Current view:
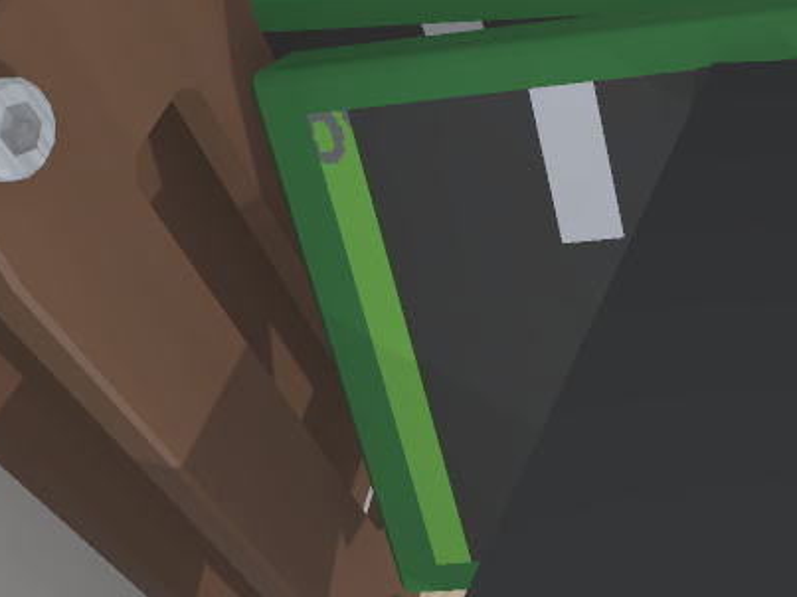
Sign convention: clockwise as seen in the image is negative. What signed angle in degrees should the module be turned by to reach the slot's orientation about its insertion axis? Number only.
24
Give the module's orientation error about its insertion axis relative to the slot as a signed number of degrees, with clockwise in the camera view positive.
24°
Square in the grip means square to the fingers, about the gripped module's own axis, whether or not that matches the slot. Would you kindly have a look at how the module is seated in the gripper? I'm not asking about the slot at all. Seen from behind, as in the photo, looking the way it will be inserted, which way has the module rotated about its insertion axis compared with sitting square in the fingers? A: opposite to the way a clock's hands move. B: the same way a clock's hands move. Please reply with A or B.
B
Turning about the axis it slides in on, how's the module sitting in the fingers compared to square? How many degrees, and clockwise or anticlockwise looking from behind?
24 degrees clockwise
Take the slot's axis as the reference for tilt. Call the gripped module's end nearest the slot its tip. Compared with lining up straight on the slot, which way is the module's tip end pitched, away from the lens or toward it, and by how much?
Away from the lens, 4°
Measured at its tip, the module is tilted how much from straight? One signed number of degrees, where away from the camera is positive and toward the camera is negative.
+4°
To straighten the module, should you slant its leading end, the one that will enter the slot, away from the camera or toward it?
toward
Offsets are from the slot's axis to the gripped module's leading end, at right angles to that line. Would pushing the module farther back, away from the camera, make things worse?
Yes
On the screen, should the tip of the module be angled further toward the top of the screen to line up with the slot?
Yes
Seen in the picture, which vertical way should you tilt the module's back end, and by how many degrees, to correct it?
Down, 3°
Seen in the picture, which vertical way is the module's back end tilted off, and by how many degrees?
Up, 3°
